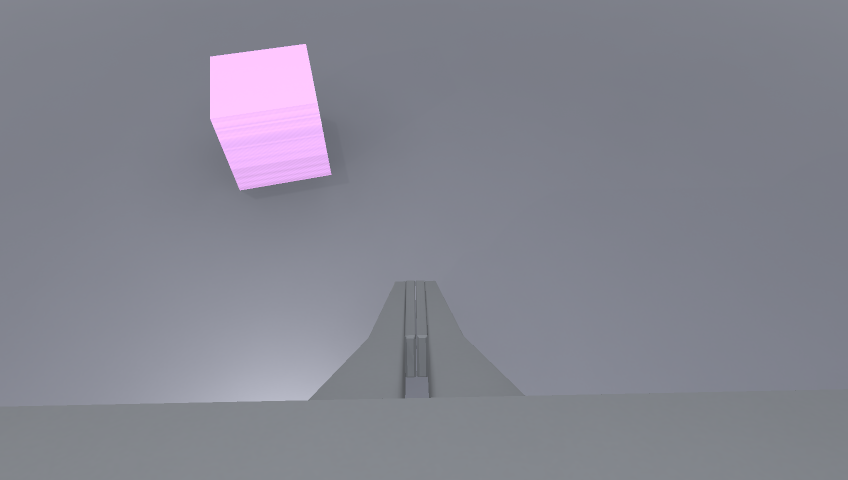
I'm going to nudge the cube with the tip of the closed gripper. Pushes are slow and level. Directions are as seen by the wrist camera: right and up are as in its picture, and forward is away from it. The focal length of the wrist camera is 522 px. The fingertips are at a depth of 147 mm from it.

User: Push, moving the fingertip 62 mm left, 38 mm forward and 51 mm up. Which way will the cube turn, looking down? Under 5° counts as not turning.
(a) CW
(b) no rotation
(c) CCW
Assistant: a
